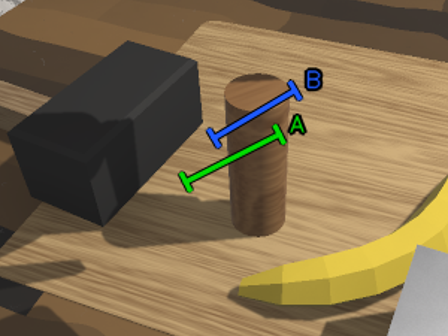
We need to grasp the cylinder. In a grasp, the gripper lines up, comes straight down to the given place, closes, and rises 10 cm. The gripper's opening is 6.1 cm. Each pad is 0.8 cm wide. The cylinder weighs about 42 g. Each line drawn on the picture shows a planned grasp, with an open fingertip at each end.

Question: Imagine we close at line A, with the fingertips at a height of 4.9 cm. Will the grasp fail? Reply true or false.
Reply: false
